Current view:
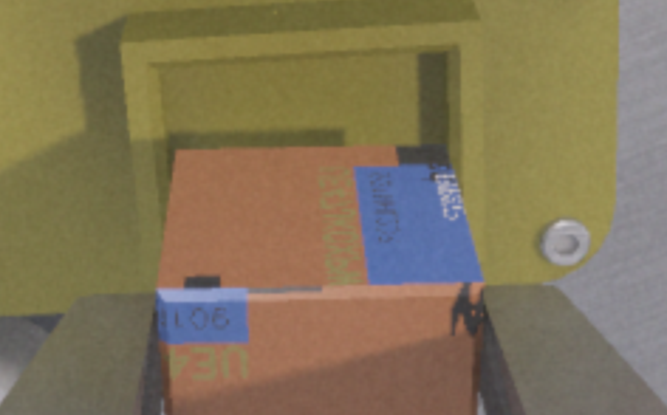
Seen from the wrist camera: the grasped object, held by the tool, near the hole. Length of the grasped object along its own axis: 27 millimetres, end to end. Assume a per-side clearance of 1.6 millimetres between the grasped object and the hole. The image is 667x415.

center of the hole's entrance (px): [308, 156]
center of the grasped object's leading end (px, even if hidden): [312, 222]
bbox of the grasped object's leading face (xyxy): [184, 148, 437, 292]
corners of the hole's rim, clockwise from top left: [157, 73], [448, 55], [452, 235], [175, 252]
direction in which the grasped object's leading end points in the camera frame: [-0.01, -0.39, 0.92]
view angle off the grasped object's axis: 25°
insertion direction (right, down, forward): [-0.01, -0.39, 0.92]
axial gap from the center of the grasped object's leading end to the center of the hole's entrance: 8.1 mm
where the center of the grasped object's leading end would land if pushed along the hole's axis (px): [309, 185]

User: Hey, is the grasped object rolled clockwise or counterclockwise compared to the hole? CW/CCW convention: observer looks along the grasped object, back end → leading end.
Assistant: clockwise

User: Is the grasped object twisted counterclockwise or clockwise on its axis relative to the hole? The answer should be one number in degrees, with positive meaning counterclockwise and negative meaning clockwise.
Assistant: -3

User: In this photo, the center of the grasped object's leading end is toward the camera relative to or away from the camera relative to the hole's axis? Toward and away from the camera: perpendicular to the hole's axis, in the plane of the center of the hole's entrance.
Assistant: away

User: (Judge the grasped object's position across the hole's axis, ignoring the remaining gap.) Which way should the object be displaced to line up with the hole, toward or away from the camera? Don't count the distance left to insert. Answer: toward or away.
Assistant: toward
